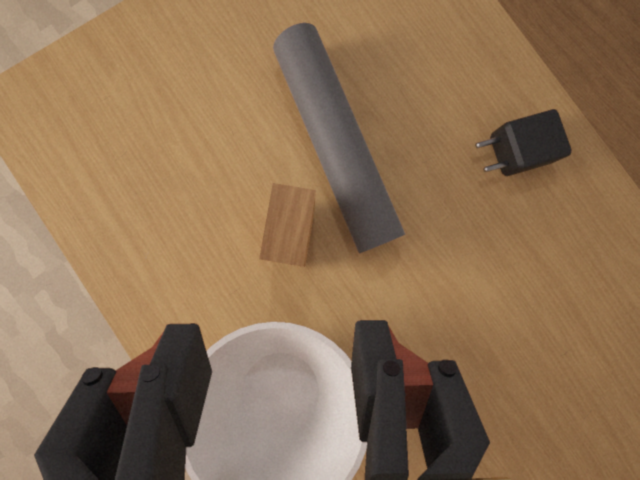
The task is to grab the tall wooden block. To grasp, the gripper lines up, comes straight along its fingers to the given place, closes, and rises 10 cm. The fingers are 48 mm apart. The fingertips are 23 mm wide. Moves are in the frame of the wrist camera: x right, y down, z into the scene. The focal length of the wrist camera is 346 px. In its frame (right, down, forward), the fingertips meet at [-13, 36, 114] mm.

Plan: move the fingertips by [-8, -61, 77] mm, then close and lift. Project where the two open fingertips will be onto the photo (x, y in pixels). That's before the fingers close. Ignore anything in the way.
[238, 194] and [325, 193]

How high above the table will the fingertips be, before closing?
71 mm

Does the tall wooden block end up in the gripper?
Yes

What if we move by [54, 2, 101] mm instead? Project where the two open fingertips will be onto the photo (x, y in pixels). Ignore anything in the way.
[347, 301] and [424, 299]

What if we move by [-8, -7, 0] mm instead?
[183, 329] and [329, 326]

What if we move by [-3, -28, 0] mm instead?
[198, 264] and [344, 262]

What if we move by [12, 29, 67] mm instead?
[272, 363] and [363, 361]
